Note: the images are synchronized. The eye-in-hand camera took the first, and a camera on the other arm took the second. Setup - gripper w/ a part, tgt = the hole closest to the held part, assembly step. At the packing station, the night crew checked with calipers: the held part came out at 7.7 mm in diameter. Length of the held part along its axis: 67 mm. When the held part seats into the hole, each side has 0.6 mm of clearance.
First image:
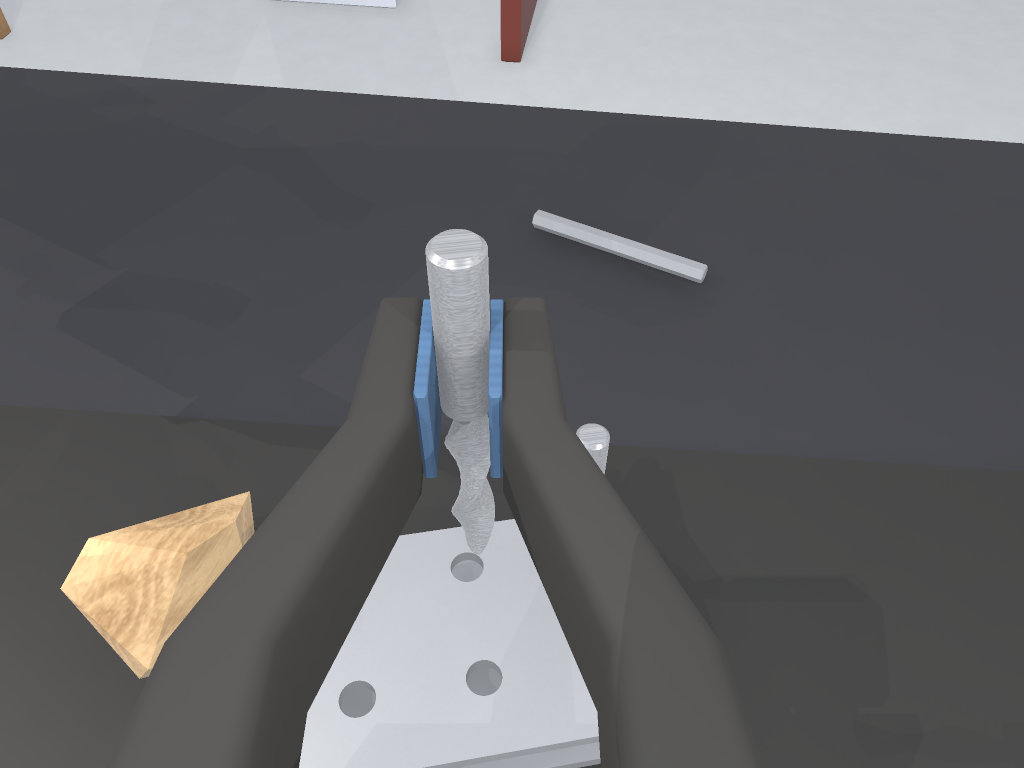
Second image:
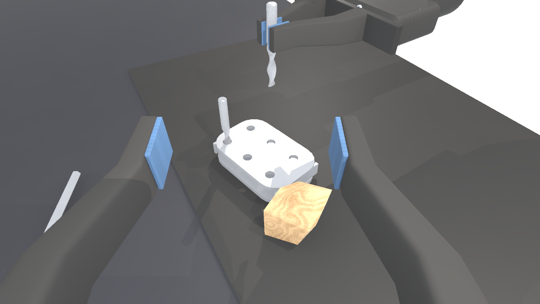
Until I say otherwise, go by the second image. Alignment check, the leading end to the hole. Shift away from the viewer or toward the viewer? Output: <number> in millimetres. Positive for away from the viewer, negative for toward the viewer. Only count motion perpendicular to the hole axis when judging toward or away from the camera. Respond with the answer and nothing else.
+0.1
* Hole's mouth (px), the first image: (484, 677)
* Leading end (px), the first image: (474, 536)
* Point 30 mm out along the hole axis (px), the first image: (481, 621)
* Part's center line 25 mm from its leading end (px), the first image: (469, 453)
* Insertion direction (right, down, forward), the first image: [0.00, 0.67, 0.74]
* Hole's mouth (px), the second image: (271, 142)
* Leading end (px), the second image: (271, 84)
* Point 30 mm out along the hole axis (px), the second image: (271, 118)
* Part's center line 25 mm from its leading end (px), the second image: (271, 57)
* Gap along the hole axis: 65.3 mm
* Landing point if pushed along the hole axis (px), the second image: (271, 142)
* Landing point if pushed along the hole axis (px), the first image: (482, 678)
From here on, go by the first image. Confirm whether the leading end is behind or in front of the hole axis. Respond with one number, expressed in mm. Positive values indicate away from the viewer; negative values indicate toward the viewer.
-0.2
